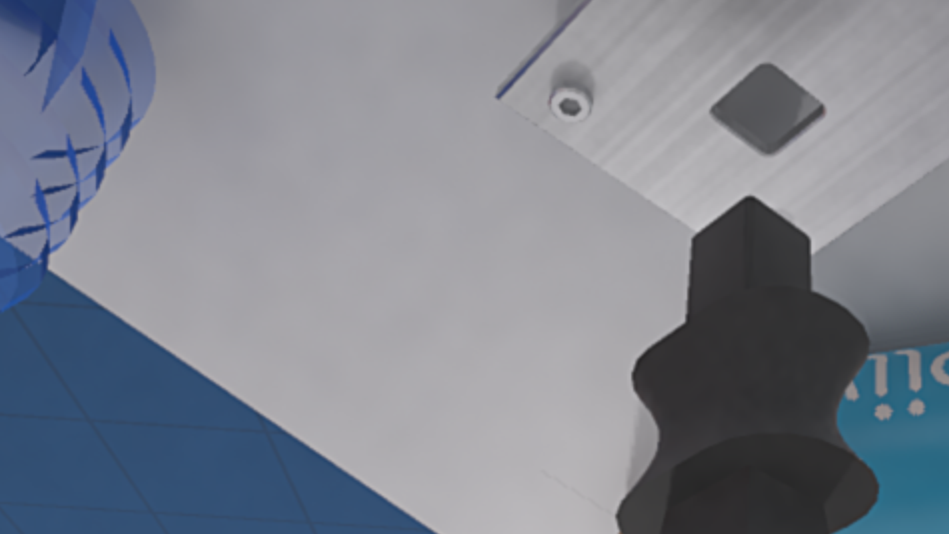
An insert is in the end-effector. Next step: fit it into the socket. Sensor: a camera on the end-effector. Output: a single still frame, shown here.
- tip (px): [750, 237]
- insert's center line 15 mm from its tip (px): [747, 374]
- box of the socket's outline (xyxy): [707, 61, 828, 159]
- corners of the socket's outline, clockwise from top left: [707, 112], [766, 61], [828, 111], [769, 159]
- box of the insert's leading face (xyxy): [687, 190, 814, 280]
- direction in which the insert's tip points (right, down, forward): [0.03, -0.77, 0.63]
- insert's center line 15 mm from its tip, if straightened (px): [745, 373]
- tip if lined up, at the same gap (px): [763, 246]
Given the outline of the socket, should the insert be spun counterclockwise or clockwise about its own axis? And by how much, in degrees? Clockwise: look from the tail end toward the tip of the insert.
counterclockwise, 1 deg
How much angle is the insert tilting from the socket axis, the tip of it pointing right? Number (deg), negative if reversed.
-1
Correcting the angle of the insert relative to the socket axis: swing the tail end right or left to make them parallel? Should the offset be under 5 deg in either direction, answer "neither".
neither
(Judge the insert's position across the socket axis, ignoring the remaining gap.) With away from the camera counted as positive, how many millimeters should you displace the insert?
1.0 mm
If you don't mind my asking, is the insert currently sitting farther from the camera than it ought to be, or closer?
closer
